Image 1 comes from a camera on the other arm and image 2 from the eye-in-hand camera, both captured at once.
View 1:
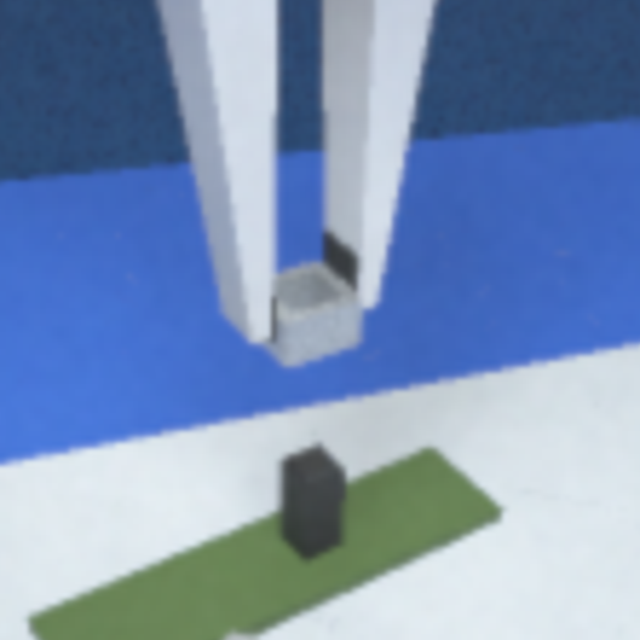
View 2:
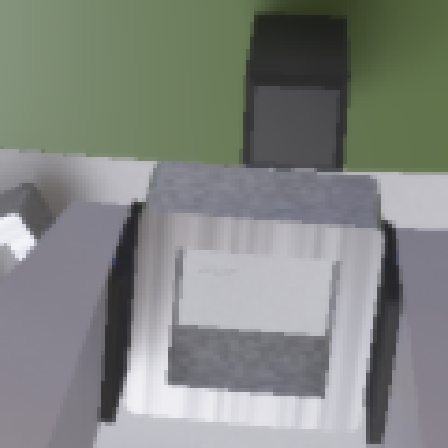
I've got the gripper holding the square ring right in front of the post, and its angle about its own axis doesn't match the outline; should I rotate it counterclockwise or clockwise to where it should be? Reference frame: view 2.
Rotate it 2° counterclockwise.

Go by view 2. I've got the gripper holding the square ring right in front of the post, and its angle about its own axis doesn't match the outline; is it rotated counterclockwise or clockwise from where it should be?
It's rotated 2° clockwise from where it should be.
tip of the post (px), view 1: (311, 460)
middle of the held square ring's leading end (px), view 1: (303, 335)
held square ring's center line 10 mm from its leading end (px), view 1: (303, 296)
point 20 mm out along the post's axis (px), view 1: (311, 389)
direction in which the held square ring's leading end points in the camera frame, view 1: [-0.05, 0.87, 0.48]
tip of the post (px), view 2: (294, 126)
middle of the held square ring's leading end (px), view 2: (257, 266)
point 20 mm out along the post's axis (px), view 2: (291, 197)
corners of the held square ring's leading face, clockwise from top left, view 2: (154, 157), (380, 175), (356, 368), (140, 350)
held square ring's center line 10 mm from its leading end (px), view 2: (252, 318)
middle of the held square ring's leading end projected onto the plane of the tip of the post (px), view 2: (271, 127)
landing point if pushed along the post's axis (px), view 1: (303, 464)

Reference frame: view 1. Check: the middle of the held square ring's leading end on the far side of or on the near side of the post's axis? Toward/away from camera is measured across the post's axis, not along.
near side

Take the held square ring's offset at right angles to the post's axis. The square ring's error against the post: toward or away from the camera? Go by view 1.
Toward
